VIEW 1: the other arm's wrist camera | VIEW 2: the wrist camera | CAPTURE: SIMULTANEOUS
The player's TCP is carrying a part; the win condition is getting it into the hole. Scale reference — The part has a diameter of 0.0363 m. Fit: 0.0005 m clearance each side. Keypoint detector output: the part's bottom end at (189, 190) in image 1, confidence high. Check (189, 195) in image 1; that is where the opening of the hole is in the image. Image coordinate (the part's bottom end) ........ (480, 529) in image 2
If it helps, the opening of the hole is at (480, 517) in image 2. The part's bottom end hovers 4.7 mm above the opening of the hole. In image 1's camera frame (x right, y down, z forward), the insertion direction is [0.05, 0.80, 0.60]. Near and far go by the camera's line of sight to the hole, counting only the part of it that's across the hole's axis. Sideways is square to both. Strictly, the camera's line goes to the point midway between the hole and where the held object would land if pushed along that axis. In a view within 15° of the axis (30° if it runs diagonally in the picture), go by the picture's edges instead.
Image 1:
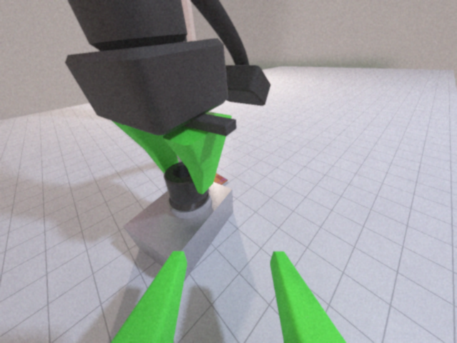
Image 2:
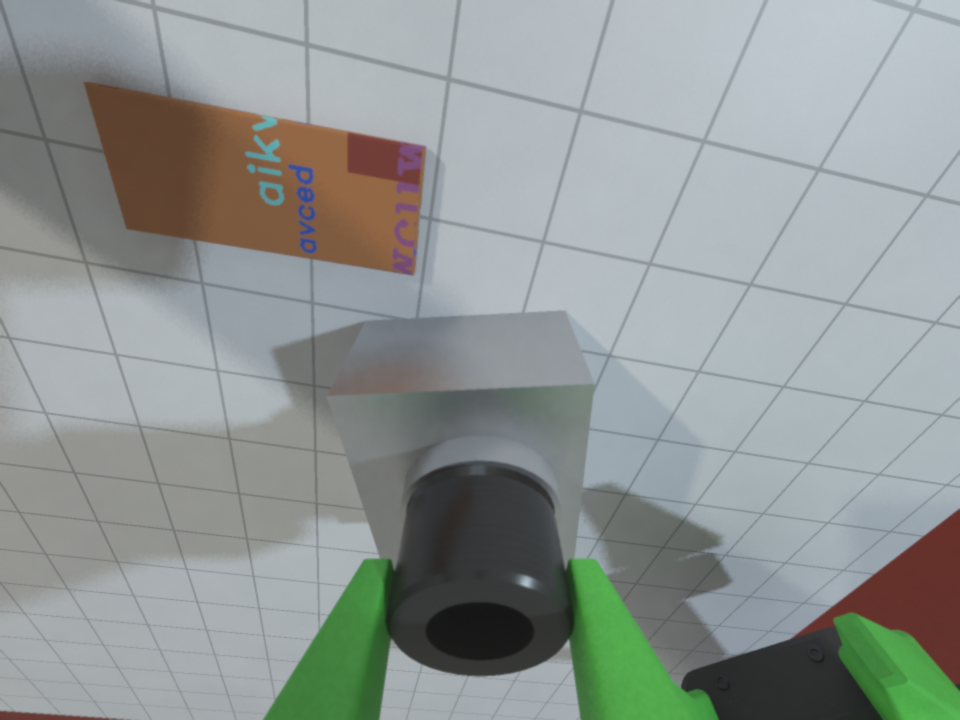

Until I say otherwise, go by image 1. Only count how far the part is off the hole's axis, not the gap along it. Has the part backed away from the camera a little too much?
Yes
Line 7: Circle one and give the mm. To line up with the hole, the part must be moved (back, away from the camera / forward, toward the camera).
Forward, toward the camera, 1 mm
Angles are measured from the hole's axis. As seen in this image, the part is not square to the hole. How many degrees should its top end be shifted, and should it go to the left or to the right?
2 degrees, to the left
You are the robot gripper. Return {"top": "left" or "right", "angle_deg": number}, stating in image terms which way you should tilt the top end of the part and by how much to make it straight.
{"top": "left", "angle_deg": 2}
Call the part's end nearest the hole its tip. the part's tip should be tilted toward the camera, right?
no
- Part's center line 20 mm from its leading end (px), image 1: (185, 173)
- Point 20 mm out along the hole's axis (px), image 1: (184, 179)
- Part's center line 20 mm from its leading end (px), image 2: (479, 617)
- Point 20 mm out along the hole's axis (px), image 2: (480, 599)
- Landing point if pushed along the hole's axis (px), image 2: (480, 513)
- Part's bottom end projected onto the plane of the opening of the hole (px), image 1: (190, 194)
